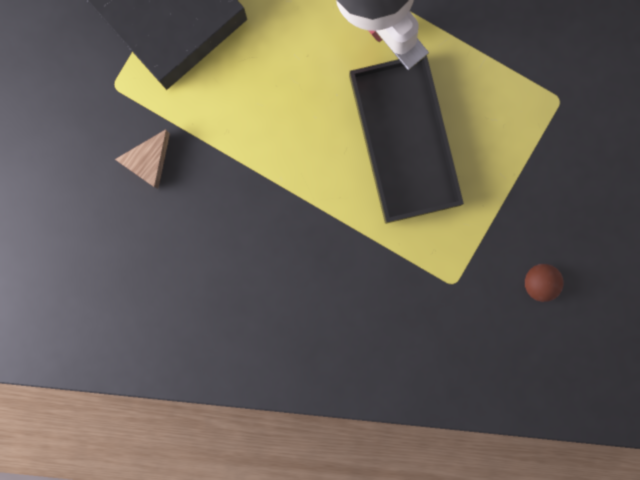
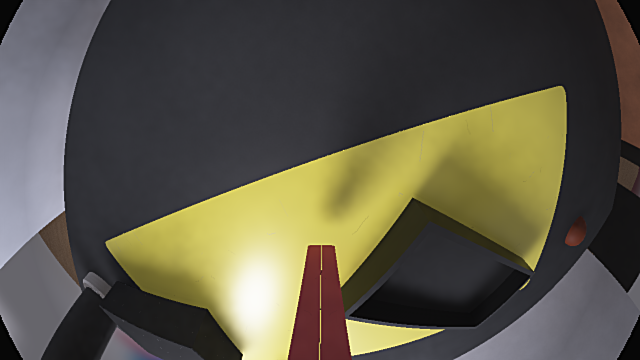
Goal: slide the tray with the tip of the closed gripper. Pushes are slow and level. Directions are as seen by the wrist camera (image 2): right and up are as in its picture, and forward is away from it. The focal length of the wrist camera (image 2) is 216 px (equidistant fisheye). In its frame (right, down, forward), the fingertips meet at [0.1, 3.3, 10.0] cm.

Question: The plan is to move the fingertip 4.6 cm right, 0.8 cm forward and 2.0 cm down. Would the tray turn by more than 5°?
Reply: No.

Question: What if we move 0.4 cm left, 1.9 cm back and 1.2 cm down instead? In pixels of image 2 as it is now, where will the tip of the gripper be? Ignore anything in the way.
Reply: [311, 289]

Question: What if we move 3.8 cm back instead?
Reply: [321, 285]
